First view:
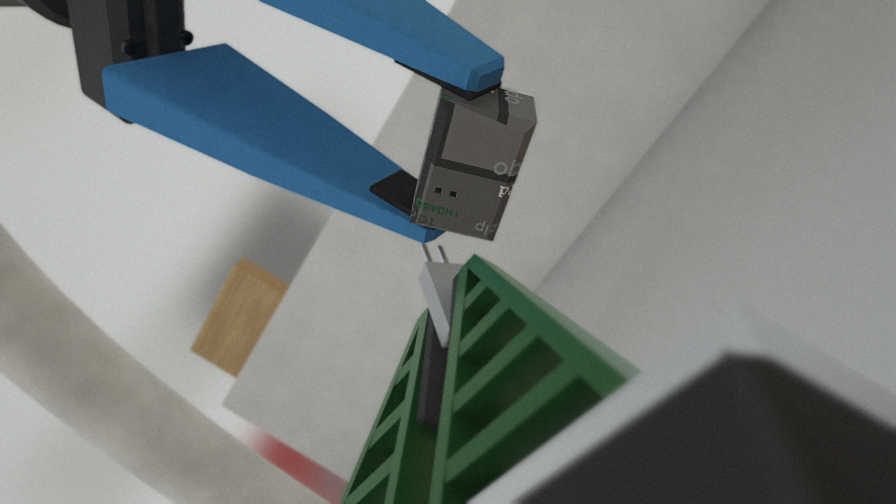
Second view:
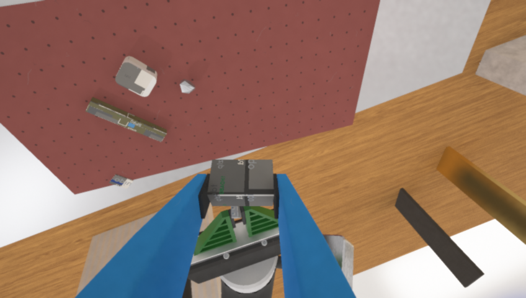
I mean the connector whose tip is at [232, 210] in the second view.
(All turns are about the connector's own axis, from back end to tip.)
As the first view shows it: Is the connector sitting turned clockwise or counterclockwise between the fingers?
counterclockwise
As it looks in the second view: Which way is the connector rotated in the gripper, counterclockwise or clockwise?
clockwise
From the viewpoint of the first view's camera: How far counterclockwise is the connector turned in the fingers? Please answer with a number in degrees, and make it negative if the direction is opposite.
13
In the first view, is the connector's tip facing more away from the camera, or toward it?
away
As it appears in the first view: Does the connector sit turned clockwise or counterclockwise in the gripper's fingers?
counterclockwise
